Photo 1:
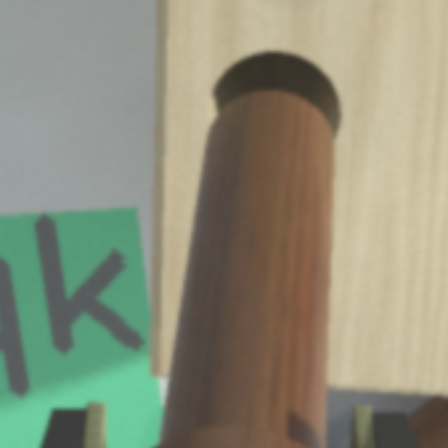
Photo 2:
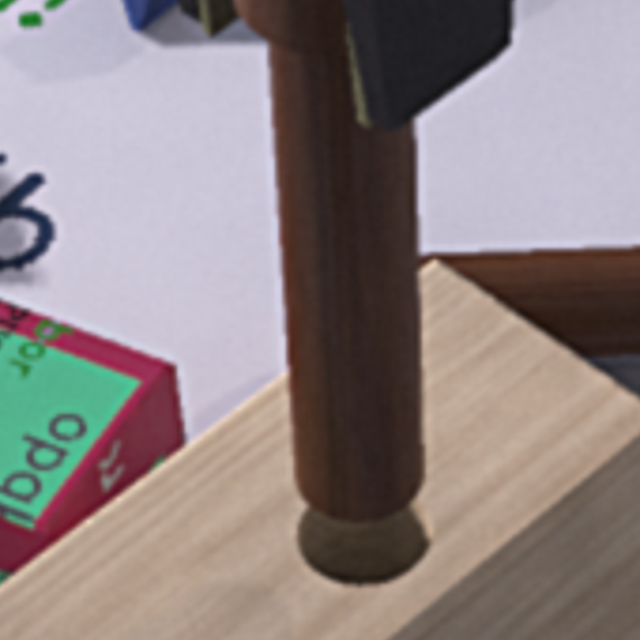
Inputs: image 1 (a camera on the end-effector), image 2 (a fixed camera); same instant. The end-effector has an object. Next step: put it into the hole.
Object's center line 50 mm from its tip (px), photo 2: [345, 157]
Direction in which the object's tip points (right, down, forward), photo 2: [0.05, 0.73, 0.68]
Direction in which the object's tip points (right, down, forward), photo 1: [0.05, -0.53, 0.85]
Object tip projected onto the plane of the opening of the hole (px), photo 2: [364, 533]
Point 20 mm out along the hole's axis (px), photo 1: [267, 183]
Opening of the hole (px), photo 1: [274, 113]
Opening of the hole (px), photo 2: [364, 532]
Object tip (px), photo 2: [359, 473]
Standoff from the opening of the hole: 11 mm
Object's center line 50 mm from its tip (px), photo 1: [247, 382]

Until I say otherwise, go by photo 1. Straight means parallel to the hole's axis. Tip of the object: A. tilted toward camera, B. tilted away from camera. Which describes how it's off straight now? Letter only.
A
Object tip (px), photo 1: [270, 150]
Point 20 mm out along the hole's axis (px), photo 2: [354, 421]
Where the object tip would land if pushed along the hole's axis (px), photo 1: [273, 113]

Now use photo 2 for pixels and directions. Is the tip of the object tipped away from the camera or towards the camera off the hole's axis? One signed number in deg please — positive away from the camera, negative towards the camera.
-1
